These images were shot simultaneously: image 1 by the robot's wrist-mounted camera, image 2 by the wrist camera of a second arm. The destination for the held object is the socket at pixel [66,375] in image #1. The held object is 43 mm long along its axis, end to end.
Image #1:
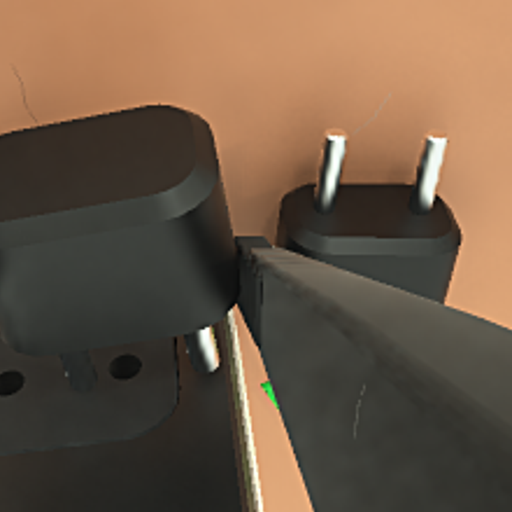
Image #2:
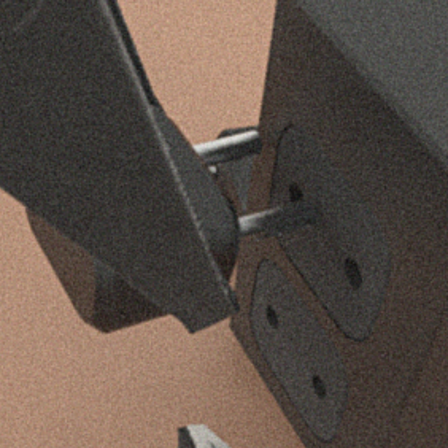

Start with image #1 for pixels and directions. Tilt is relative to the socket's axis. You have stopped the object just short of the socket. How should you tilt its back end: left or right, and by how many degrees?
Right, 2°

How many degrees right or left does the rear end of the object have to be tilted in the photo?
2° right.

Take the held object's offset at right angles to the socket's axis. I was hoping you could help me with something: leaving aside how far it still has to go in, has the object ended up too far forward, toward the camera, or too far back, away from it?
forward

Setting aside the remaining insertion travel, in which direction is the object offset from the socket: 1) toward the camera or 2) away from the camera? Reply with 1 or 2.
1

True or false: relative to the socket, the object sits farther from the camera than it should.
False

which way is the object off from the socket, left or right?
right

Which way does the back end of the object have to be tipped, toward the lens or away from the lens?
Away from the lens
